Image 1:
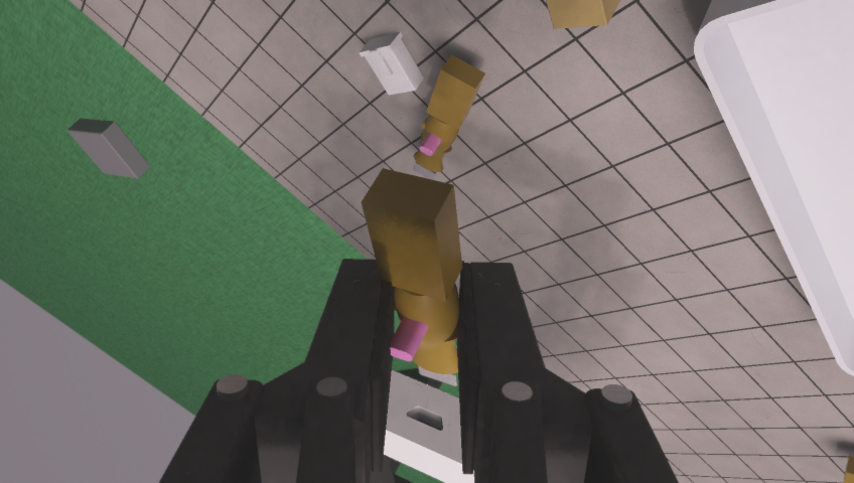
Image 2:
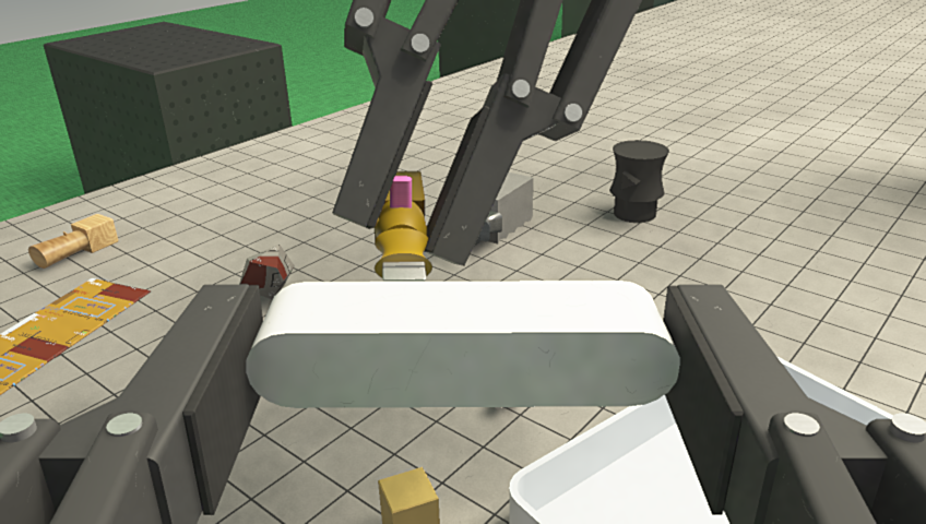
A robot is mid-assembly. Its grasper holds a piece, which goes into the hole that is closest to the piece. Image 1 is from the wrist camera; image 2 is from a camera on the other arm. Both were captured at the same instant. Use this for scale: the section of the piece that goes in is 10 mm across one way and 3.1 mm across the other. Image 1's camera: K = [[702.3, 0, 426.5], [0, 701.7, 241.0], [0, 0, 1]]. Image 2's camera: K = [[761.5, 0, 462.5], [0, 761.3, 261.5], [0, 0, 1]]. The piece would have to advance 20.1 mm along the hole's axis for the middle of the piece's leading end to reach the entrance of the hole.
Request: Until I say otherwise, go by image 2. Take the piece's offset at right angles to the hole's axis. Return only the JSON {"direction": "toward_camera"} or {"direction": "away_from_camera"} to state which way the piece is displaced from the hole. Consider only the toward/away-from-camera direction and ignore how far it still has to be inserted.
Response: {"direction": "away_from_camera"}
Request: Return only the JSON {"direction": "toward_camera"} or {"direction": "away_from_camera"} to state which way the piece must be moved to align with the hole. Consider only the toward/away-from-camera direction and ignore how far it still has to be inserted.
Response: {"direction": "toward_camera"}
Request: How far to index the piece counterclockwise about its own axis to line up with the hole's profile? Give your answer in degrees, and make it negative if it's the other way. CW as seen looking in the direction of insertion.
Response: -2
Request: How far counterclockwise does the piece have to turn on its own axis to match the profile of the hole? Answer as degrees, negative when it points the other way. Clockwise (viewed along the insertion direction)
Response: -2
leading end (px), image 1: (440, 375)
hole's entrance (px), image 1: (426, 417)
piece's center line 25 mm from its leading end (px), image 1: (430, 320)
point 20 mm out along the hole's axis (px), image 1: (425, 383)
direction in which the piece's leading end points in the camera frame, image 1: [0.10, 0.63, 0.77]
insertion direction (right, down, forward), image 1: [0.02, 0.61, 0.79]
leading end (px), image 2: (404, 285)
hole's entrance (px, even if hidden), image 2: (385, 315)
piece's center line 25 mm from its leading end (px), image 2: (401, 239)
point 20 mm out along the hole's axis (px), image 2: (393, 271)
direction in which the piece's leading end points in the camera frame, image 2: [0.10, 0.45, -0.89]
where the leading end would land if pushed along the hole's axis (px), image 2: (398, 330)
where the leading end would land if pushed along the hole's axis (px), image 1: (440, 409)
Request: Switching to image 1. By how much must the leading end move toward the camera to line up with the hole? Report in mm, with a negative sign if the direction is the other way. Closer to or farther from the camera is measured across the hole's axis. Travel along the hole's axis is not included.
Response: 2.1
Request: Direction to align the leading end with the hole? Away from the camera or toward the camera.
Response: toward
